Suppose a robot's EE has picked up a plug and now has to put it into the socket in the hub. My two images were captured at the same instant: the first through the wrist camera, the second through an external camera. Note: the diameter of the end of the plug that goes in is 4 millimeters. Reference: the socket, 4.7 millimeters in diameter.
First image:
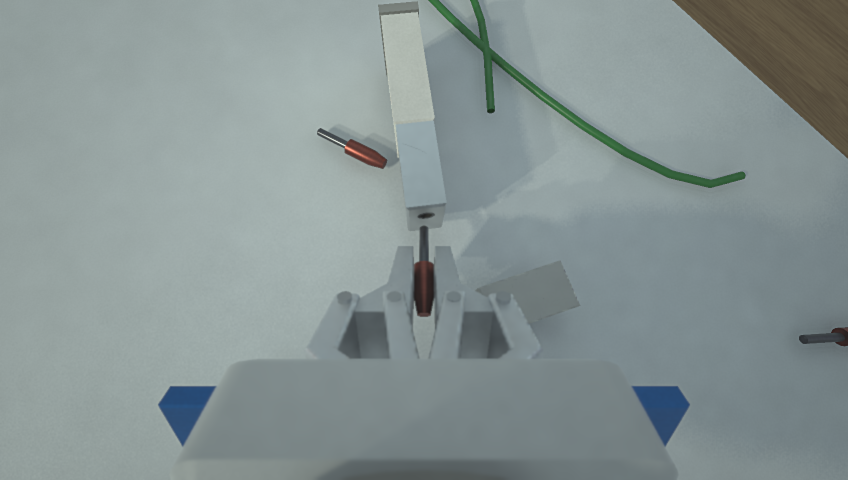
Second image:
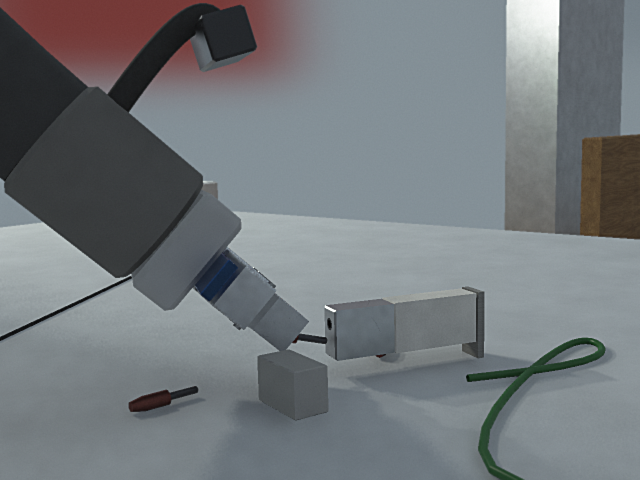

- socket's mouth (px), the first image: [426, 215]
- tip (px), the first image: [423, 227]
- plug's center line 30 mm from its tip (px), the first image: [423, 292]
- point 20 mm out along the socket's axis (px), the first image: [432, 263]
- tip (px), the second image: [326, 340]
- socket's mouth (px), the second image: [329, 324]
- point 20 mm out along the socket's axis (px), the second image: [296, 328]
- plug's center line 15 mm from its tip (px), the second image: [301, 337]
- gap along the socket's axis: 1.6 mm
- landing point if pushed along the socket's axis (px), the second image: [329, 340]
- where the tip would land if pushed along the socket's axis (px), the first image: [423, 223]
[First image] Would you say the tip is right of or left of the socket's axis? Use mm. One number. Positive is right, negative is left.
-1.6
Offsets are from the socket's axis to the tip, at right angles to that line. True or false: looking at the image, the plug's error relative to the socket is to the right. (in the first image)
False
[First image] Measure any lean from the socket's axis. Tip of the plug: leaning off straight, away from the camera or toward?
Away
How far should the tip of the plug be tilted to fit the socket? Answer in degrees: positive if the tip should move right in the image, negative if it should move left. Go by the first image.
-7°
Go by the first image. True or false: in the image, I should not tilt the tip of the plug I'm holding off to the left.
False
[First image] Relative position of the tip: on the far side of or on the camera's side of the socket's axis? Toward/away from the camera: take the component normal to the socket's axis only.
far side
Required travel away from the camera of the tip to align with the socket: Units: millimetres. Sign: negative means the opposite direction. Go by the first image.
-9.8
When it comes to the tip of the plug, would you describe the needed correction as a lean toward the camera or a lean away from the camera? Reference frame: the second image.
Away
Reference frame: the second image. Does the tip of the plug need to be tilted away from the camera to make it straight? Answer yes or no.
yes
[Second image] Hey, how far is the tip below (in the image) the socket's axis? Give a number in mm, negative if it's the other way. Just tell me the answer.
+9.3
